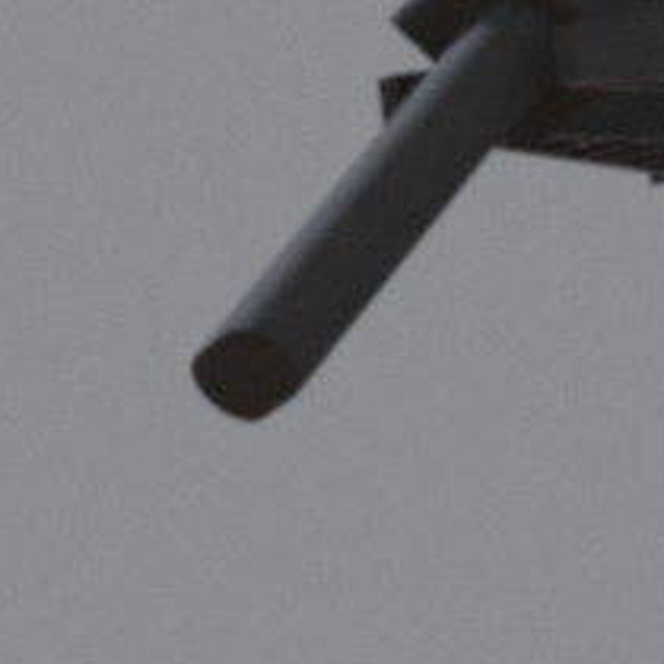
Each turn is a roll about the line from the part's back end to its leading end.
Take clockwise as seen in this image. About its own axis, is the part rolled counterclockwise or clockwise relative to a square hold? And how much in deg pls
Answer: counterclockwise, 17°

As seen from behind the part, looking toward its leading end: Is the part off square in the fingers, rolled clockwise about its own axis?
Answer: yes
